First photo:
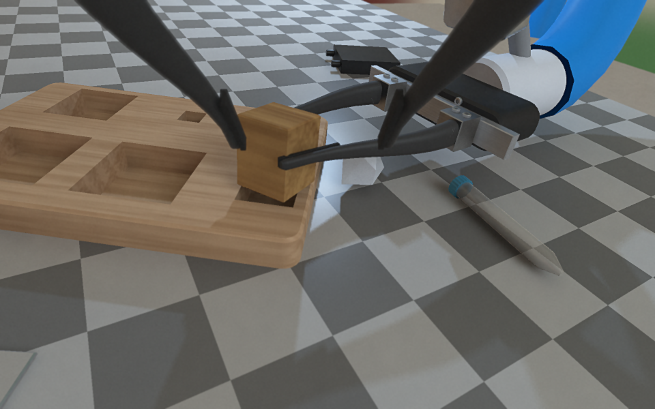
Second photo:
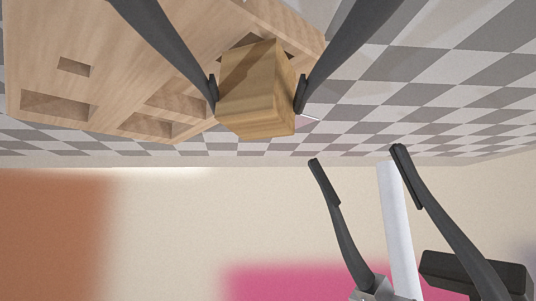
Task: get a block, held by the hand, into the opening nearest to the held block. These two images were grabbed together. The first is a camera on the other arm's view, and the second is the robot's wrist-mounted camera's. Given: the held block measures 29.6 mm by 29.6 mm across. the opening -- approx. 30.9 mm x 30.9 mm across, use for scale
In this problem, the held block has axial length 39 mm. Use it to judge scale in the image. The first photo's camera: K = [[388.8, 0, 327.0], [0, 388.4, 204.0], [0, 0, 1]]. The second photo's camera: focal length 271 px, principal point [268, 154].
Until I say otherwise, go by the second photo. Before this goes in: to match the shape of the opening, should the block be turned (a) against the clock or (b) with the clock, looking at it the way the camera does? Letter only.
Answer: a
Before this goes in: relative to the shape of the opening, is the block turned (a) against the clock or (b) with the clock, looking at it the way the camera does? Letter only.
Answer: b
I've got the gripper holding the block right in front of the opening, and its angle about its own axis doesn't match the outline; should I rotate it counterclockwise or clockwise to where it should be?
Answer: Rotate it 24° counterclockwise.
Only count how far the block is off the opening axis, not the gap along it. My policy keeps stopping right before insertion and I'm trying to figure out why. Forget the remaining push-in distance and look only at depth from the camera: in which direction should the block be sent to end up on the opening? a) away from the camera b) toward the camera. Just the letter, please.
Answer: a
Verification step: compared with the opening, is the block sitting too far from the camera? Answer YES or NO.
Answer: NO
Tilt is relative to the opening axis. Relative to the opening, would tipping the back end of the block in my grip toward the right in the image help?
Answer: Yes
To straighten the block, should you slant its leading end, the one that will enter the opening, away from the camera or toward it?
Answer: toward
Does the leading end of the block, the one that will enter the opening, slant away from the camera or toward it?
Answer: away
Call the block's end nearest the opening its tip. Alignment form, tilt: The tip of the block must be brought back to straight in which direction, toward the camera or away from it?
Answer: The tip must be brought back 4° toward the camera.
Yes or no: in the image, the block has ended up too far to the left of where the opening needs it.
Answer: No
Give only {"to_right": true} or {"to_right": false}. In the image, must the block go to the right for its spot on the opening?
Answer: {"to_right": false}
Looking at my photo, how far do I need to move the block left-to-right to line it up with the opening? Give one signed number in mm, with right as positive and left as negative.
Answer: -3 mm
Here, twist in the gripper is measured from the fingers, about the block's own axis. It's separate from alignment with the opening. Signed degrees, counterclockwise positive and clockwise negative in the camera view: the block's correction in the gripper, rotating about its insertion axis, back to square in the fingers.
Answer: -25°
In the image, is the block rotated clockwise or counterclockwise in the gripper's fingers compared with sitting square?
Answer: counterclockwise
